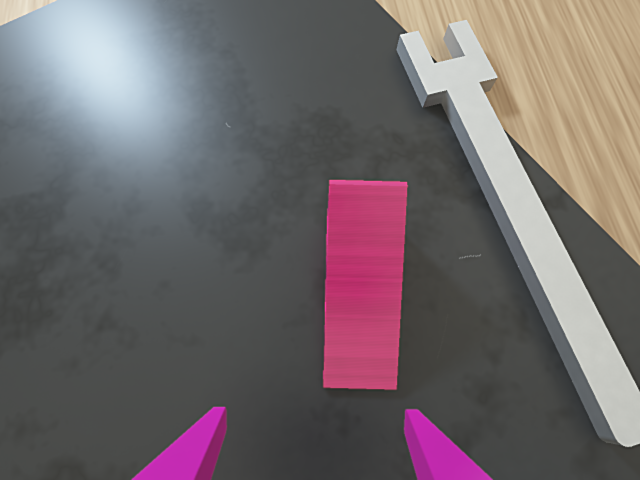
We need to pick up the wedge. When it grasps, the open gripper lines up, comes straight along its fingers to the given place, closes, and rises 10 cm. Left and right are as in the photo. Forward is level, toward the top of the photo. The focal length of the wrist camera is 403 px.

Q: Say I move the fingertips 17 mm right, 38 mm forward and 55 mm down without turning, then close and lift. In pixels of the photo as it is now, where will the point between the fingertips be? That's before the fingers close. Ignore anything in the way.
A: (353, 317)

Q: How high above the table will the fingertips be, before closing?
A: 8 mm

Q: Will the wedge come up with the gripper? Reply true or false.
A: true

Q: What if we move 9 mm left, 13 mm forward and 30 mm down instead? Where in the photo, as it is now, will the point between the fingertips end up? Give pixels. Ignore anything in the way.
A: (293, 375)

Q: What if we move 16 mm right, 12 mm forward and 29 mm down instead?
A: (357, 375)
